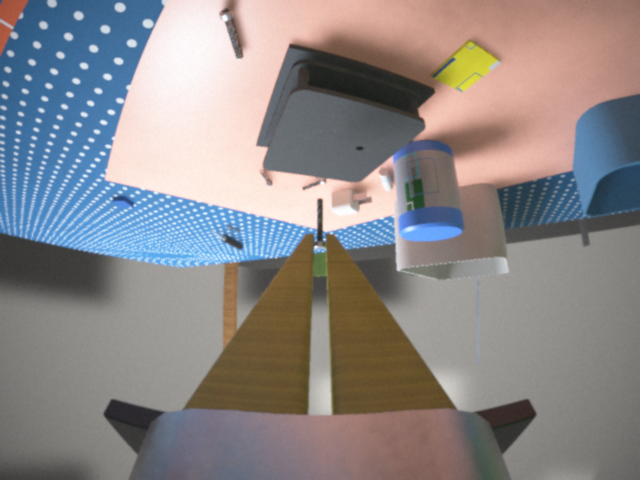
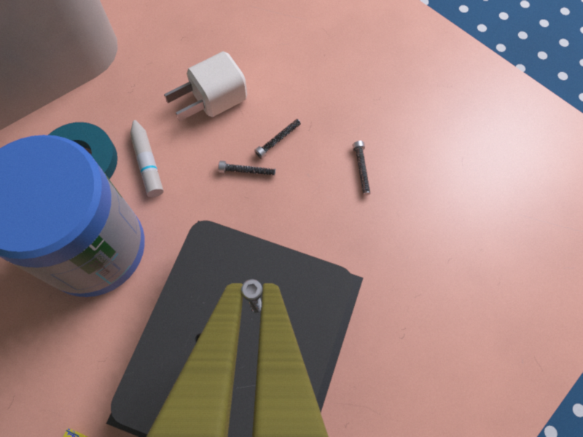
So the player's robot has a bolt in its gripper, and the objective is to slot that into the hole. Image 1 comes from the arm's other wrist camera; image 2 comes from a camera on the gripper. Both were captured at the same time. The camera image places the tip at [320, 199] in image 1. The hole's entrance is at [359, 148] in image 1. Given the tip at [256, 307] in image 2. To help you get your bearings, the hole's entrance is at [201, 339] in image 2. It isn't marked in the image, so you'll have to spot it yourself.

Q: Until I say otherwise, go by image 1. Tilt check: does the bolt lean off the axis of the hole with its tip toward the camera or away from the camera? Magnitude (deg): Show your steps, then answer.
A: Tip at [320, 199]
20 mm back along its center line: [320, 233]
If it were straight, that would be at [320, 233]
The difference has a component of 0.0 px away from the camera
At about 0.46 px/mm, that's 0.0 / 0.46 = 0.0 mm
Its rear end leans asin(0.0 / 20) = 0° that way
=> 0 deg
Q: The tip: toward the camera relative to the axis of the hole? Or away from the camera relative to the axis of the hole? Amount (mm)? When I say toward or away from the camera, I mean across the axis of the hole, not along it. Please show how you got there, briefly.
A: Tip at [320, 199], hole at [359, 148]
Gap along the axis ≈ 30.0 mm
Pushed straight in, it lands at [320, 153]
Its miss has a component of 4.4 px away from the camera
Scale that way ≈ 0.82 px/mm
Offset = 4.4 / 0.82 = 5.4 mm
=> 5.4 mm away
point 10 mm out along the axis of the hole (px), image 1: [360, 163]
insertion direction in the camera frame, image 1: [0.00, -0.98, 0.22]
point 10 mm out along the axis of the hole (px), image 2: [197, 335]
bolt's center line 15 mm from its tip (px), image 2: [254, 298]
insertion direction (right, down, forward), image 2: [-0.01, 0.36, 0.93]
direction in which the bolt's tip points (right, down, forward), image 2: [-0.01, 0.36, 0.93]
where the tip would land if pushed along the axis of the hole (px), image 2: [260, 321]
